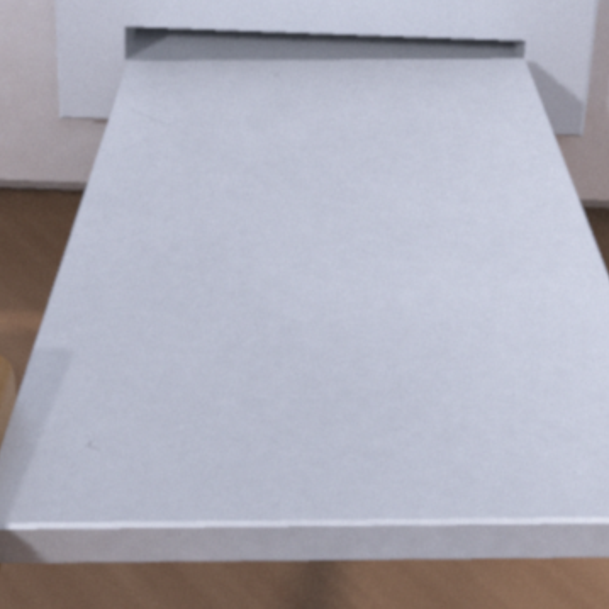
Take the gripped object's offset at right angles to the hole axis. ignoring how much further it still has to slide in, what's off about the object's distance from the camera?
it's too far
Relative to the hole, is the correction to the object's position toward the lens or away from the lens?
Toward the lens
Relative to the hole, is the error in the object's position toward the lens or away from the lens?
Away from the lens
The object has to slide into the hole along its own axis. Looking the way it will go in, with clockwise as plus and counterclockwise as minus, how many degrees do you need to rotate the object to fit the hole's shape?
+2°
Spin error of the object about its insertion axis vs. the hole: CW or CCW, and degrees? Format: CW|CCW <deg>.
CCW 2
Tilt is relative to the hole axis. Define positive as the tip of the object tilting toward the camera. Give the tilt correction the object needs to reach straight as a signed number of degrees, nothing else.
2
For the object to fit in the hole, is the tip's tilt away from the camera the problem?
Yes
